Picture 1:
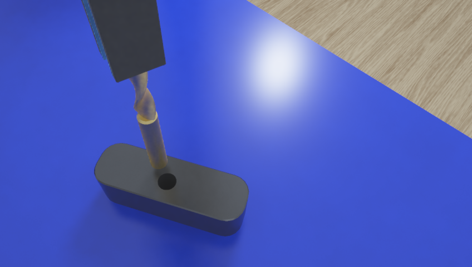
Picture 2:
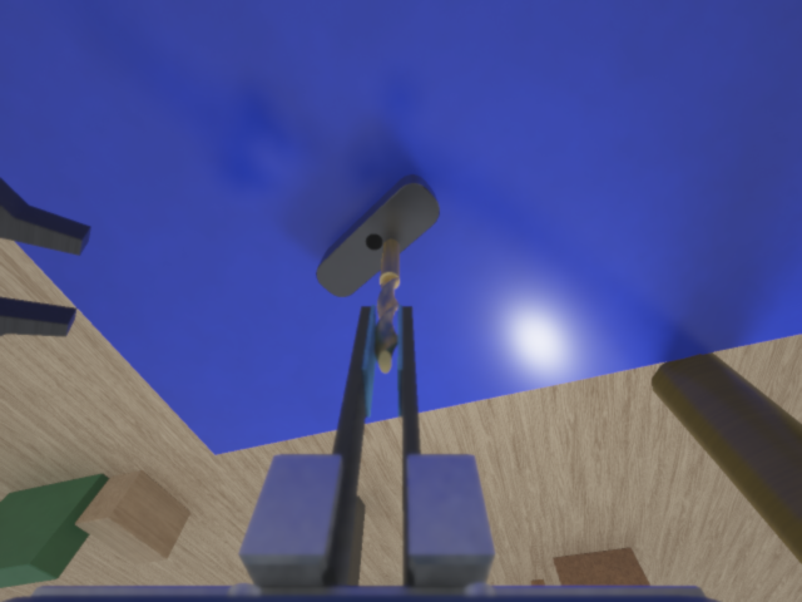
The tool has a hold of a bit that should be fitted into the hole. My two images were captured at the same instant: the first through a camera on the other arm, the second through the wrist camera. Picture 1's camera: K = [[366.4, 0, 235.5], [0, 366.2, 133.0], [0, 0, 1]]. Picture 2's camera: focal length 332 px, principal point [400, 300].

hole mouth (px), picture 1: [167, 181]
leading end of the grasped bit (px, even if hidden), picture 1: [159, 162]
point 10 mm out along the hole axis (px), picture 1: [165, 174]
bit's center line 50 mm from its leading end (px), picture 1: [146, 115]
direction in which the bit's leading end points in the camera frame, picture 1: [-0.05, 0.55, 0.84]
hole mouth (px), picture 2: [374, 242]
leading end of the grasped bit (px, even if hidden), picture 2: [391, 246]
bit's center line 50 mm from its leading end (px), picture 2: [389, 281]
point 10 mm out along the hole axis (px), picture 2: [373, 247]
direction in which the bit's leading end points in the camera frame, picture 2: [0.00, -0.51, 0.86]
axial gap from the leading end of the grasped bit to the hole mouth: 5.6 mm
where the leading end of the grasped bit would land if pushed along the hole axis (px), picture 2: [391, 243]
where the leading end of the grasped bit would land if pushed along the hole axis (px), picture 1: [160, 166]

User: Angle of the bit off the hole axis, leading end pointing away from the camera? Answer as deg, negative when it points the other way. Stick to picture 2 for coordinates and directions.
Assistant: 0

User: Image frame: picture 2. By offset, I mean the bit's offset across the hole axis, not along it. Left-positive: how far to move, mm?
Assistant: 11.4 mm
